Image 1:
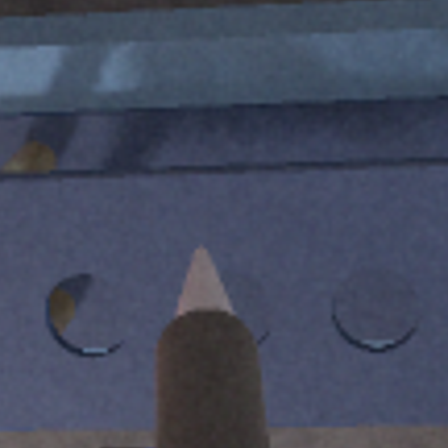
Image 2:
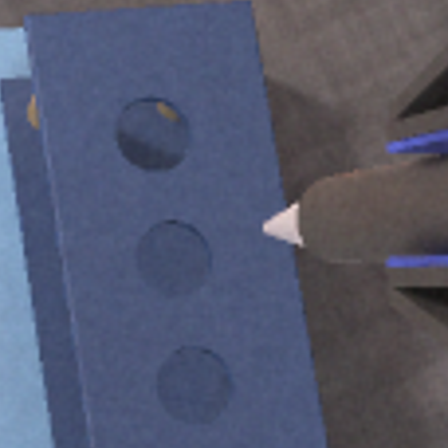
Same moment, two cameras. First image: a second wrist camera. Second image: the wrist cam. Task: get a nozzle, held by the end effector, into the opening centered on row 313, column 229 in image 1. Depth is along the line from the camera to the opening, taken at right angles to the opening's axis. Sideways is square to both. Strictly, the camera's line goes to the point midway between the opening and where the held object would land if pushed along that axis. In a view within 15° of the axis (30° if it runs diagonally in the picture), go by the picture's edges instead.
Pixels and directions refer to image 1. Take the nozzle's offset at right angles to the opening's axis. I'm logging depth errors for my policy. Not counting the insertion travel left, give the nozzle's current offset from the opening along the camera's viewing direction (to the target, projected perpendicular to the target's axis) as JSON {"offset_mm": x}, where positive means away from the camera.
{"offset_mm": -8.1}

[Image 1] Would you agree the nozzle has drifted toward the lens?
Yes
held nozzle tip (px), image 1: (201, 254)
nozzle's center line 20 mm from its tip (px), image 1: (205, 325)
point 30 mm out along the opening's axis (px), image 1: (180, 420)
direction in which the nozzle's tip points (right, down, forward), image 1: [-0.05, -0.51, 0.86]
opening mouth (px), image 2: (174, 258)
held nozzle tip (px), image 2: (268, 228)
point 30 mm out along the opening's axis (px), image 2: (232, 202)
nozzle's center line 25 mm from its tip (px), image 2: (330, 220)
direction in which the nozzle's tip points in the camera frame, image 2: [-0.31, 0.00, 0.95]
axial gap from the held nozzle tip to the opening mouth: 9.7 mm
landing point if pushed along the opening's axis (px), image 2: (248, 245)
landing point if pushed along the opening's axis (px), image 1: (216, 226)

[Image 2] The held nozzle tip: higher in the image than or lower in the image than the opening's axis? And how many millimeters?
2.4 mm higher

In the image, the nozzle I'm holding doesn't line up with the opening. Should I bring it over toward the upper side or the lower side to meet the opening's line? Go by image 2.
lower

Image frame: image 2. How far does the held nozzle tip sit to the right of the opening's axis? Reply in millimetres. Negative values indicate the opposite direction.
9.4

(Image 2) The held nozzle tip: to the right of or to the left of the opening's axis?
right

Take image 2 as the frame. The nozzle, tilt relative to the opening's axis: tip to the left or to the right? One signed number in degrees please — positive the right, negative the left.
-1
